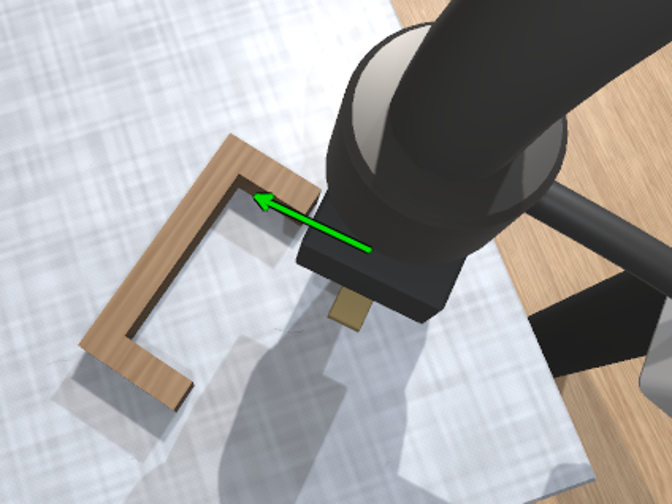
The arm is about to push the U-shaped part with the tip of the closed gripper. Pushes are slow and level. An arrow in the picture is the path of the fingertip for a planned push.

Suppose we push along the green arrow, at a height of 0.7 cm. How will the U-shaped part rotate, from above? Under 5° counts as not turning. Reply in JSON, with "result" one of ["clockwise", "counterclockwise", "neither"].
{"result": "counterclockwise"}
